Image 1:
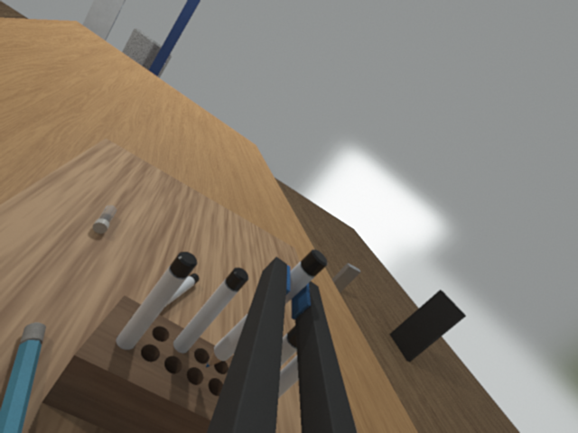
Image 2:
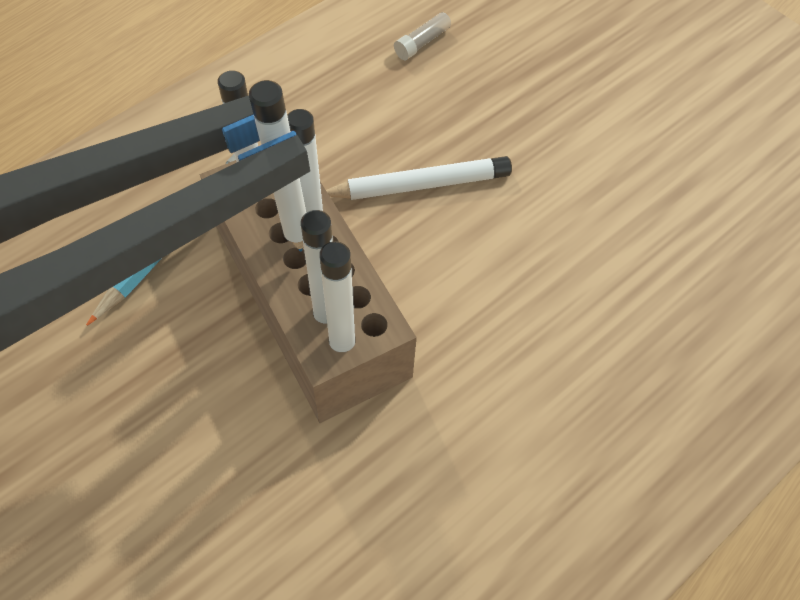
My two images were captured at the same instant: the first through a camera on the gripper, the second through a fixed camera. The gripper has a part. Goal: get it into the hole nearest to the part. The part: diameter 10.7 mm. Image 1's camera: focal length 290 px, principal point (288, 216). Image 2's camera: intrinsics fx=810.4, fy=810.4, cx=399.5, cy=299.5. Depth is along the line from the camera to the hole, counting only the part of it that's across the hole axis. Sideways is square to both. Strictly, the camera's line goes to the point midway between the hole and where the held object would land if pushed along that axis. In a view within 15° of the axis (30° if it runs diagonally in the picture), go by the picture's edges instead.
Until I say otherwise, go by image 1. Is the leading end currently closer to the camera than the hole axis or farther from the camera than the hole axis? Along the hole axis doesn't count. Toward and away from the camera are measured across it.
farther
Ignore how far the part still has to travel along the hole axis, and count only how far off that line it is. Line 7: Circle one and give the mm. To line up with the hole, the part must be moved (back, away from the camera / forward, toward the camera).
Forward, toward the camera, 2.9 mm
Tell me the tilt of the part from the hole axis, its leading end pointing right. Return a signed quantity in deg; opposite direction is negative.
-3
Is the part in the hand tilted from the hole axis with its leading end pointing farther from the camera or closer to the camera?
farther
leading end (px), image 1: (206, 366)
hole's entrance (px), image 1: (195, 375)
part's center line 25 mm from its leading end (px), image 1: (230, 343)
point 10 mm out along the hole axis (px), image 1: (204, 366)
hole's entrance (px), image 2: (295, 258)
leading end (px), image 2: (300, 250)
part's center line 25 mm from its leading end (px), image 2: (294, 219)
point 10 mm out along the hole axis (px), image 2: (293, 245)
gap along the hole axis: 8.0 mm
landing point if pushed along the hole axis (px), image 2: (302, 260)
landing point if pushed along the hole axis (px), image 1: (199, 374)
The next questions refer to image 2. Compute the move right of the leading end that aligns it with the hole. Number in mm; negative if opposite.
-2.8
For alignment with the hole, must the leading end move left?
yes
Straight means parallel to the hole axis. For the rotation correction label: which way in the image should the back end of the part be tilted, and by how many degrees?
Right, 2°
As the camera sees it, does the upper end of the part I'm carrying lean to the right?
No
